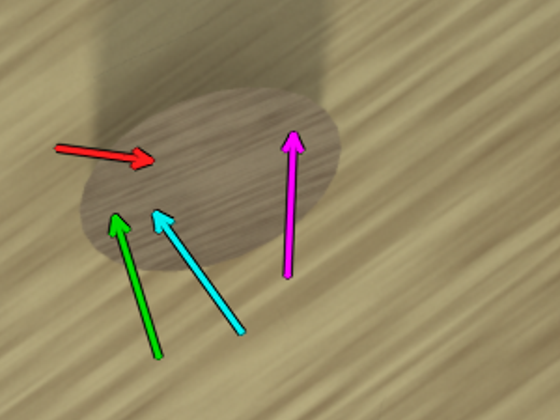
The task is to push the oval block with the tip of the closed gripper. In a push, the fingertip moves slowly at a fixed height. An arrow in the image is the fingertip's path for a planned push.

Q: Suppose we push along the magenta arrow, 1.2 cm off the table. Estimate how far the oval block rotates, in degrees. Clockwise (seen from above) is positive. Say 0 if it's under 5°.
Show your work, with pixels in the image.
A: The push goes from [287, 275] to [293, 134].
In the image, it goes mostly up.
The center of mass is at [207, 173].
The push's line passes right of the center of mass.
Pushing up, right of the center of mass, turns it counterclockwise.
Answer: -36
